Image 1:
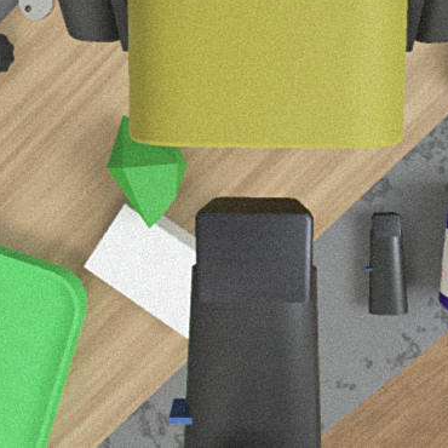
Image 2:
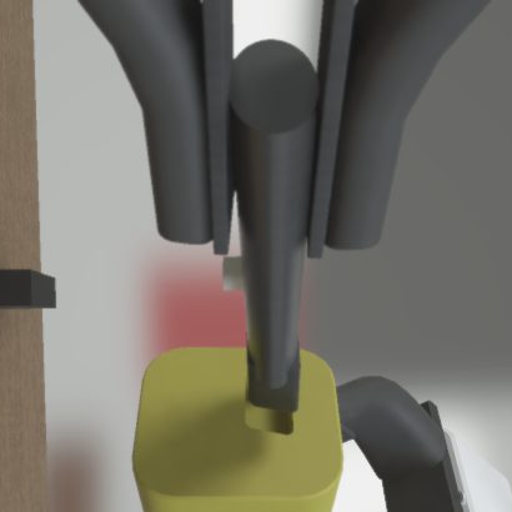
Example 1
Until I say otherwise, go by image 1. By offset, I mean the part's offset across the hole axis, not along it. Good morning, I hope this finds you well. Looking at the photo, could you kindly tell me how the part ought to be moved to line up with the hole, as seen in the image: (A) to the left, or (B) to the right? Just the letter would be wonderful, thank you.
A
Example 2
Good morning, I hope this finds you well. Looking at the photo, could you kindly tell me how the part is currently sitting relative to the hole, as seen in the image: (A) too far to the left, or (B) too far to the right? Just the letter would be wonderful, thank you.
B
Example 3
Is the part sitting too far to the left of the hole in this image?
No
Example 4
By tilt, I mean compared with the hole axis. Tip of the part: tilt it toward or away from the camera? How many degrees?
Away, 2.6°
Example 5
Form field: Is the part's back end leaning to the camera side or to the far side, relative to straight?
The back end leans 2.6° to the far side.
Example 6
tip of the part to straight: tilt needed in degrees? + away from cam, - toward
+2.6°
